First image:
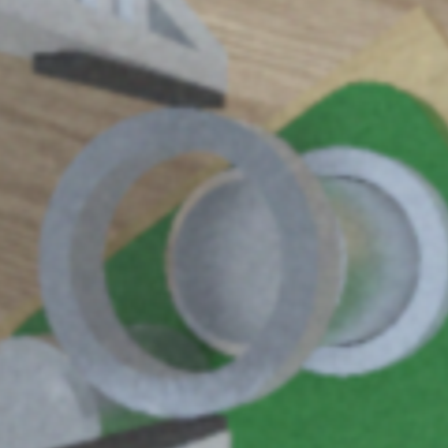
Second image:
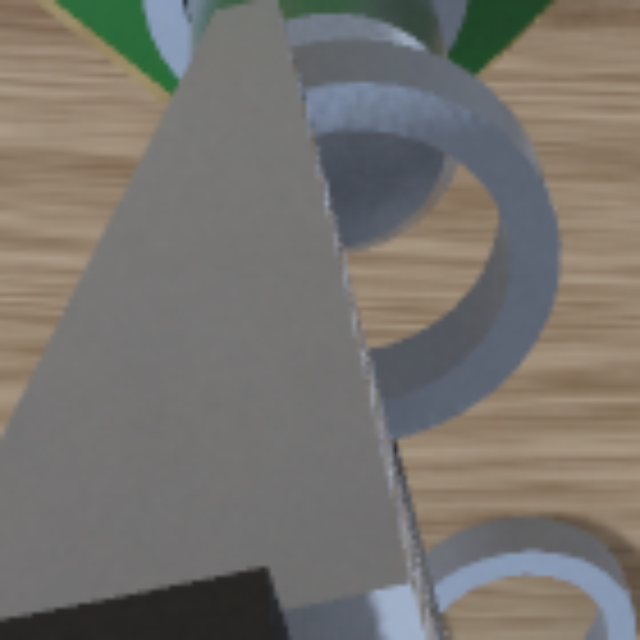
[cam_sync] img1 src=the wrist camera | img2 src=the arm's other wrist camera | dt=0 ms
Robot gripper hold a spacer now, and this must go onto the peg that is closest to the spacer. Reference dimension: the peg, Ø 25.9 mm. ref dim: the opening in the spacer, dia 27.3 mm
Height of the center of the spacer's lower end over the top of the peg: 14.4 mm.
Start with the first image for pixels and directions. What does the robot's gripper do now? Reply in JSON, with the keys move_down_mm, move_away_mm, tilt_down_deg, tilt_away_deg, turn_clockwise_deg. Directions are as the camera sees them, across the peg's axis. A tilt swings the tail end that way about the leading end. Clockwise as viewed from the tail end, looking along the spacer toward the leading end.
{"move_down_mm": -0.1, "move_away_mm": -0.4, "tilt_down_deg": 0, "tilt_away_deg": 0, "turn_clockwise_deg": 0}
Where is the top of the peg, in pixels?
(248, 261)
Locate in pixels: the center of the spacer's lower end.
(201, 262)
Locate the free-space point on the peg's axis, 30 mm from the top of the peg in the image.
(148, 261)
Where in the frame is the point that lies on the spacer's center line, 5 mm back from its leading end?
(184, 262)
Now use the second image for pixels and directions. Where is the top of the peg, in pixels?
(329, 147)
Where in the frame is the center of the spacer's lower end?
(343, 222)
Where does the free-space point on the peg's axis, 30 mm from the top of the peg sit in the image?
(352, 319)
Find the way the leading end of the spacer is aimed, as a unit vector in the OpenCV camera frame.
[0.01, -0.40, 0.91]
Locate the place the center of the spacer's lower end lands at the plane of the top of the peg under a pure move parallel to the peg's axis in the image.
(333, 145)
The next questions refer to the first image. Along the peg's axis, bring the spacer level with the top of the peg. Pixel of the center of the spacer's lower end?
(245, 262)
